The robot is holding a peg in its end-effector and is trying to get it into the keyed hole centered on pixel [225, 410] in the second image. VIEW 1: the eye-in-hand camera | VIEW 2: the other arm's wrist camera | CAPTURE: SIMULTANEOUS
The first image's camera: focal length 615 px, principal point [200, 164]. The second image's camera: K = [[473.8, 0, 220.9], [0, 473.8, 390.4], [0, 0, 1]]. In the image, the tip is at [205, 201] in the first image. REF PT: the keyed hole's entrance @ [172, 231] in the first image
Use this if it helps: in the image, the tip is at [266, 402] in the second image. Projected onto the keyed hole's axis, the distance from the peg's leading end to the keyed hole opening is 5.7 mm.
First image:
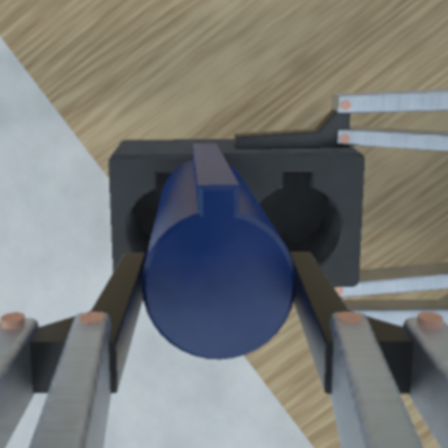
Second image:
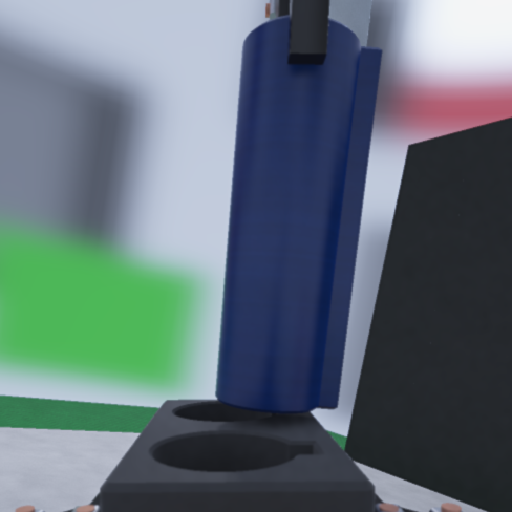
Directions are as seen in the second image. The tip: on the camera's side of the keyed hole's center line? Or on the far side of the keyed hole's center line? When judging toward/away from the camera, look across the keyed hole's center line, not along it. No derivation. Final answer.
camera's side
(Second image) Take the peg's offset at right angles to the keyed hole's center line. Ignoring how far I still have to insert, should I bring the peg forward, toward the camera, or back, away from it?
I should bring it back.
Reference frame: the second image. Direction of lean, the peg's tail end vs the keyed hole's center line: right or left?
right
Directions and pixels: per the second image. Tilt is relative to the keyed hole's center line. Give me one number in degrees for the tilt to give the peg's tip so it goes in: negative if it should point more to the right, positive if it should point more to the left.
-5°
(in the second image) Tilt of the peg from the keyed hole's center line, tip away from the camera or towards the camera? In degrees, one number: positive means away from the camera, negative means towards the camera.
1
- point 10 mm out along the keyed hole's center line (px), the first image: [171, 238]
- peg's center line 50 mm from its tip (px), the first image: [209, 226]
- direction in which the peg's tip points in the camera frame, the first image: [-0.02, -0.12, 0.99]
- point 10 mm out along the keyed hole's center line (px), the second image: [224, 385]
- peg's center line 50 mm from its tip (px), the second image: [279, 263]
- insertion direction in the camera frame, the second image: [0.01, 0.99, 0.15]
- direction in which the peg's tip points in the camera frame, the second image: [-0.08, 0.98, 0.17]
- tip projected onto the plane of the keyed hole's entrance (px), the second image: [266, 417]
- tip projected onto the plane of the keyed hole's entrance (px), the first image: [205, 197]
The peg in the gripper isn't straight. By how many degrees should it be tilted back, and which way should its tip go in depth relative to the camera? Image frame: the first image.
5°, tip toward the camera
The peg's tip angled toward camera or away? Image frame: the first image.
away
